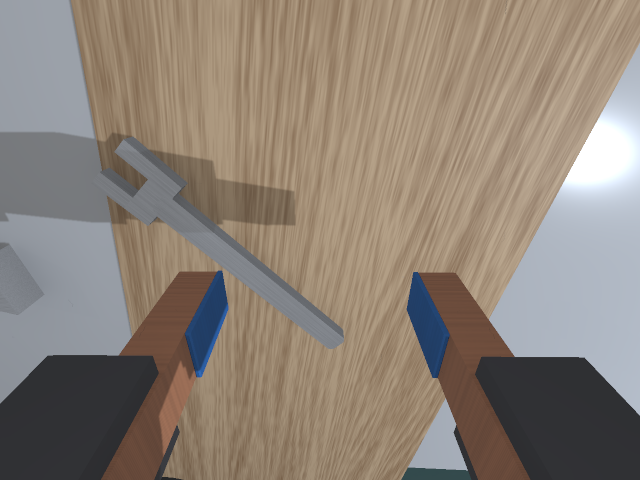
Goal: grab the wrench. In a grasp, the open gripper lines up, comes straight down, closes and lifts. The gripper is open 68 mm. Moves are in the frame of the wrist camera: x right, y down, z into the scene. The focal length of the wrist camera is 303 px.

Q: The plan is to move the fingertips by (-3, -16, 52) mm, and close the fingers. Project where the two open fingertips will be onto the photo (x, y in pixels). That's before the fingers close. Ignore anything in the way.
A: (250, 245) and (375, 246)

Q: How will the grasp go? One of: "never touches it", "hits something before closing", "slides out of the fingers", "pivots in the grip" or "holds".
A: hits something before closing
